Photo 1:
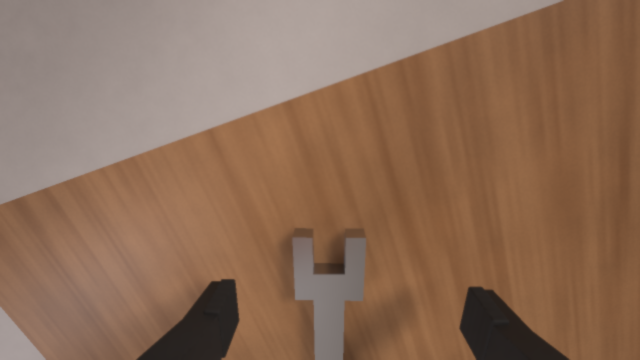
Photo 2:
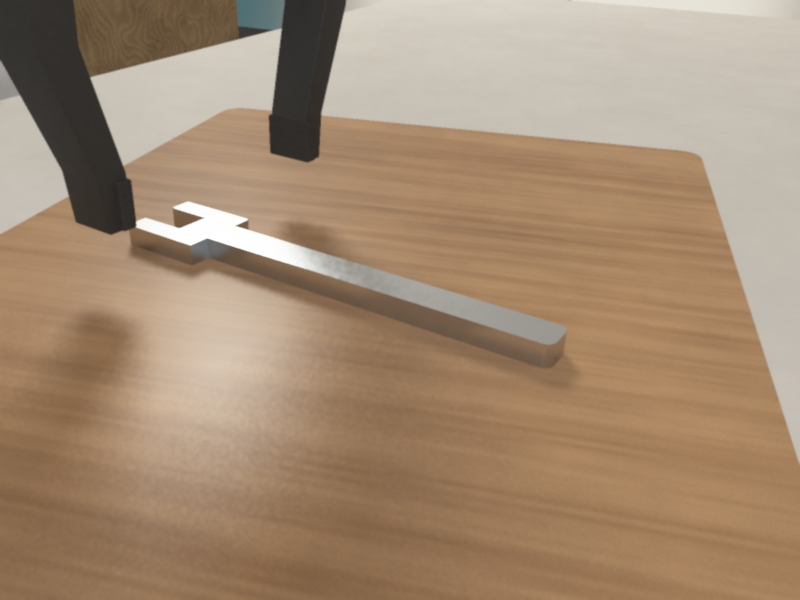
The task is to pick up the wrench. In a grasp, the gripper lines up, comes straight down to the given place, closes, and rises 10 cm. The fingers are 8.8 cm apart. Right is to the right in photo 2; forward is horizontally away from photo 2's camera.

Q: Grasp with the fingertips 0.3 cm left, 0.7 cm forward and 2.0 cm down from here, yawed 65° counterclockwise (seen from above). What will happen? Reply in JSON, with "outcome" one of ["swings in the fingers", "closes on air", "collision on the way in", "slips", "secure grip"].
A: {"outcome": "collision on the way in"}
